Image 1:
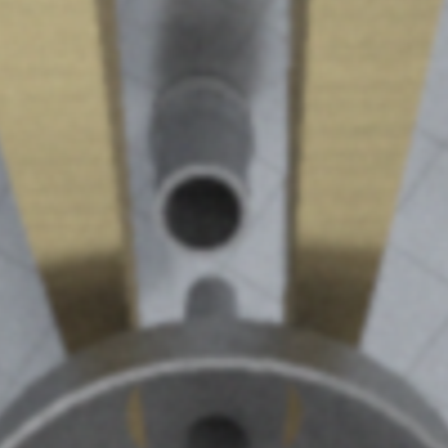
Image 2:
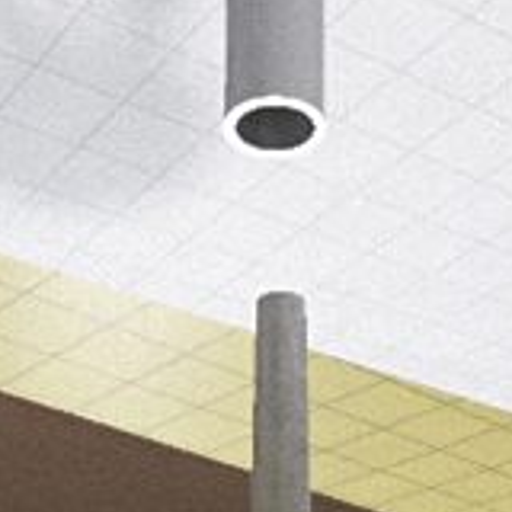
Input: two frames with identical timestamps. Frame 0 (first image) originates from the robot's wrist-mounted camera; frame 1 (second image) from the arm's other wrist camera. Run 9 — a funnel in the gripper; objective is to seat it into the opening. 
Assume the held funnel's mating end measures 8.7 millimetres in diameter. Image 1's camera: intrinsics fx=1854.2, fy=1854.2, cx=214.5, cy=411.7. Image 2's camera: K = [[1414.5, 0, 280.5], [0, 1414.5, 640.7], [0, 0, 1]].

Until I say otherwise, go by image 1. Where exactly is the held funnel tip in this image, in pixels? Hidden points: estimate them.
[211, 300]
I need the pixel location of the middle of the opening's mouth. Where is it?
[202, 213]
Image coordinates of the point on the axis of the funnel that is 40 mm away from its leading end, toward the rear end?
[214, 417]
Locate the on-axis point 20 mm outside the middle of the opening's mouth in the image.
[203, 255]
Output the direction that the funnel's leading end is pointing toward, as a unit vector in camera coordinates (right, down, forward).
[-0.01, -0.38, 0.92]
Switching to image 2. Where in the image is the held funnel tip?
[281, 302]
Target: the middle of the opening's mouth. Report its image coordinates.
[274, 128]
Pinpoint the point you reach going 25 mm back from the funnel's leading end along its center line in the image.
[281, 471]
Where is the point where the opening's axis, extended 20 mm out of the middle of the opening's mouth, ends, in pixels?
[274, 258]
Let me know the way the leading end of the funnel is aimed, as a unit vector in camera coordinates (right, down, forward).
[0.00, -0.97, 0.23]
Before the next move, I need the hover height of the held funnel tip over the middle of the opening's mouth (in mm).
24.0 mm
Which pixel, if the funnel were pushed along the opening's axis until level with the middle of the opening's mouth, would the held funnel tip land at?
[281, 148]
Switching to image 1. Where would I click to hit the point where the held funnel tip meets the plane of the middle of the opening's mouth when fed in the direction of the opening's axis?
[209, 245]
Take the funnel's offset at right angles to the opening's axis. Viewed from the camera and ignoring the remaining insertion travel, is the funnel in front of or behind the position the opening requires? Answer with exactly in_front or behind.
behind
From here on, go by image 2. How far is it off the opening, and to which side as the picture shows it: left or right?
0.9 mm to the right
